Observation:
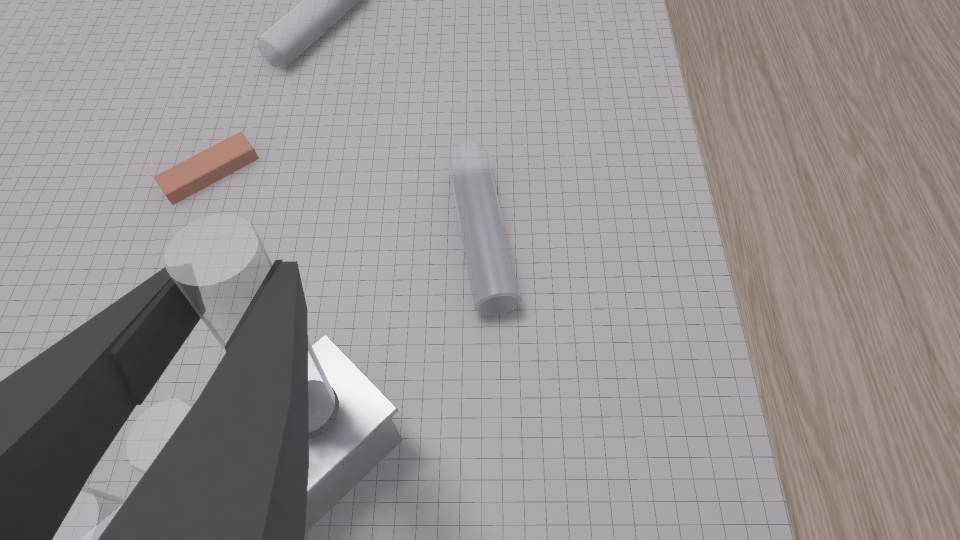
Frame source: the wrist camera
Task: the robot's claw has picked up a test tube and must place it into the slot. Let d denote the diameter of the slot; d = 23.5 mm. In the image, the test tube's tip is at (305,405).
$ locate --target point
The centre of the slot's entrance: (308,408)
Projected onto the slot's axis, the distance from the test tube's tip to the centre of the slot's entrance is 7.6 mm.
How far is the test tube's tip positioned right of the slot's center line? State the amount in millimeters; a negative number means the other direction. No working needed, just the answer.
0.9
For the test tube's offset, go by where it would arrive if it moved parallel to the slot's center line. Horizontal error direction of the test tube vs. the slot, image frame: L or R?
R
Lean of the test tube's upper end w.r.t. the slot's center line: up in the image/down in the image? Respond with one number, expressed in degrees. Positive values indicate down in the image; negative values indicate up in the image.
-6
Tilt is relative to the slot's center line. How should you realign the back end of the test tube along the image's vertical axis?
Tilt it down
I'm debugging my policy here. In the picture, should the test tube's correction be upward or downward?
Upward
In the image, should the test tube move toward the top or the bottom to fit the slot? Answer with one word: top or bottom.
top
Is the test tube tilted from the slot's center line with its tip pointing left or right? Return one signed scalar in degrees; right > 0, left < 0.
-1
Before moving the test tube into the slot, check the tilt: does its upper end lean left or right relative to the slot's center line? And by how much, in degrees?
right, 1°
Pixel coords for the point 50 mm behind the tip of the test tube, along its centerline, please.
(265,339)
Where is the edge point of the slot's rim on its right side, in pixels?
(338,408)
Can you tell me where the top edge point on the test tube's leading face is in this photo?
(309,380)
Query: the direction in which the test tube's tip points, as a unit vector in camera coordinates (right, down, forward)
[0.01, 0.59, 0.80]
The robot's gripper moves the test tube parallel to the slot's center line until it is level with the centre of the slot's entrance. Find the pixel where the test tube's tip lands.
(310,412)
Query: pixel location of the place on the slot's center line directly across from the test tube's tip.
(303,402)
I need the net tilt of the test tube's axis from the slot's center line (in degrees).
6°
